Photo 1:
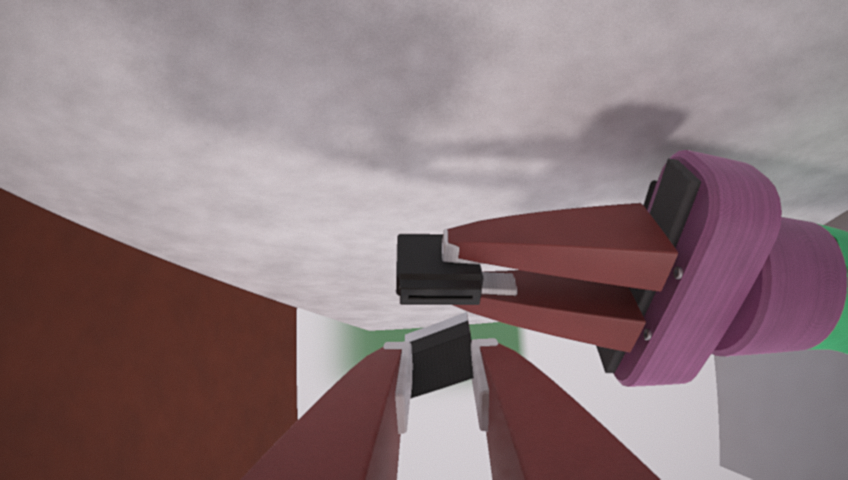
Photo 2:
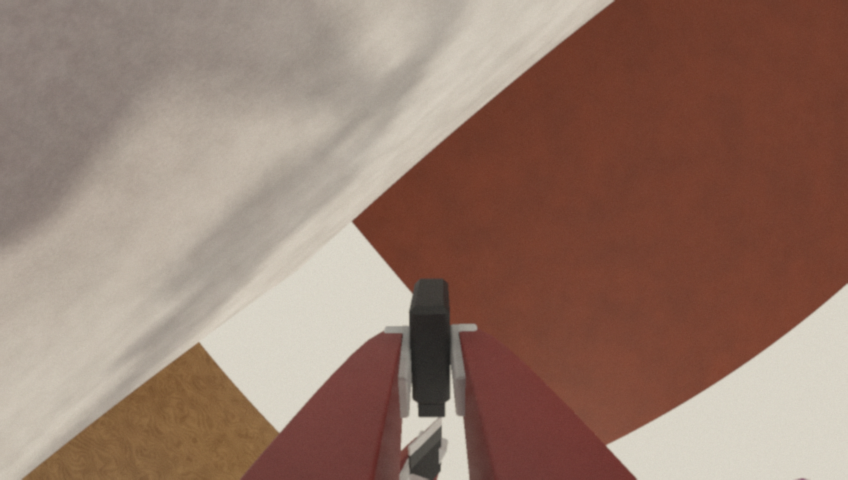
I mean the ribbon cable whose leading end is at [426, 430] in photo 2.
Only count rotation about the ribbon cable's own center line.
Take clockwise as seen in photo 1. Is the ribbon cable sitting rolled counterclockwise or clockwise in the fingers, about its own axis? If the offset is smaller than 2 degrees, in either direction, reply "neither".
Counterclockwise

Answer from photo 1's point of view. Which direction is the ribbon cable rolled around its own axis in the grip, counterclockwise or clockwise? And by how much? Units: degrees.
Counterclockwise, 23.1 degrees

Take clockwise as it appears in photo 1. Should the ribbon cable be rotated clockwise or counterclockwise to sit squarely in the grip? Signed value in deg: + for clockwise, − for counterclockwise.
+23.1

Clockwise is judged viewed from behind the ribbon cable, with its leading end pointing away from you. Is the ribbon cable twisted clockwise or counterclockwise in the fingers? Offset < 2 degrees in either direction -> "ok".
Counterclockwise
